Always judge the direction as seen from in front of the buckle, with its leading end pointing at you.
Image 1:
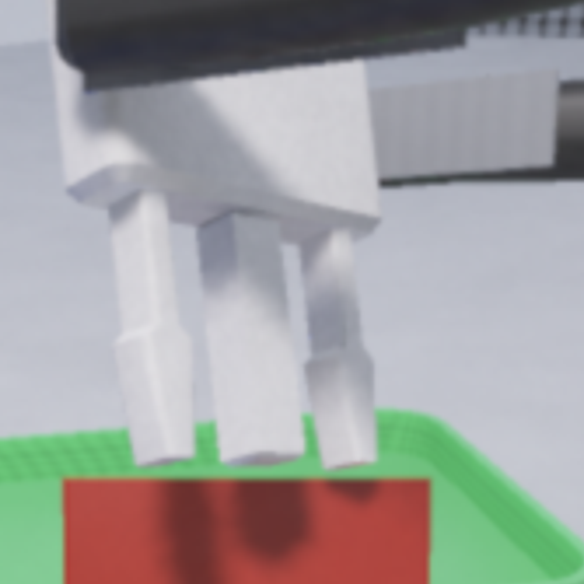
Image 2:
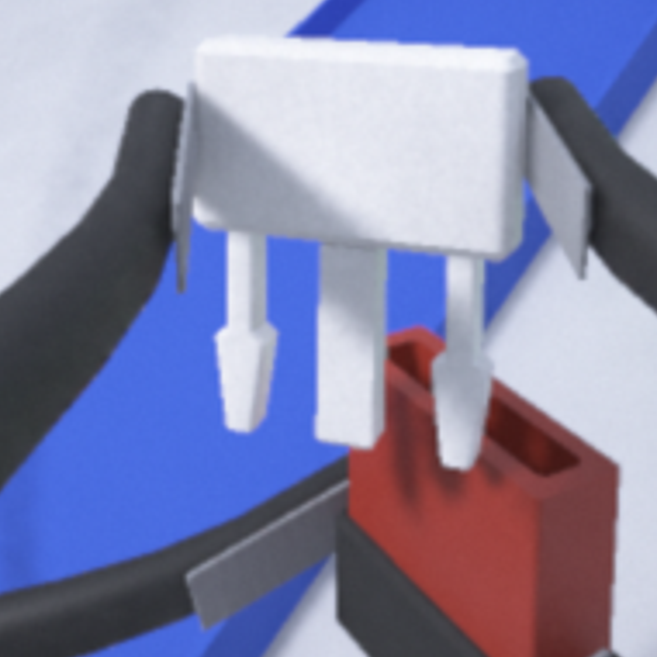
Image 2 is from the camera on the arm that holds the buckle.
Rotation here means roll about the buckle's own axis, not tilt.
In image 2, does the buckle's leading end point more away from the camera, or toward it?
Away
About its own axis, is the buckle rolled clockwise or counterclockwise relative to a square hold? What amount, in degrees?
Counterclockwise, 21°
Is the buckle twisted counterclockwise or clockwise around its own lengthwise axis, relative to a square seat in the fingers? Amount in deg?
Counterclockwise, 21°
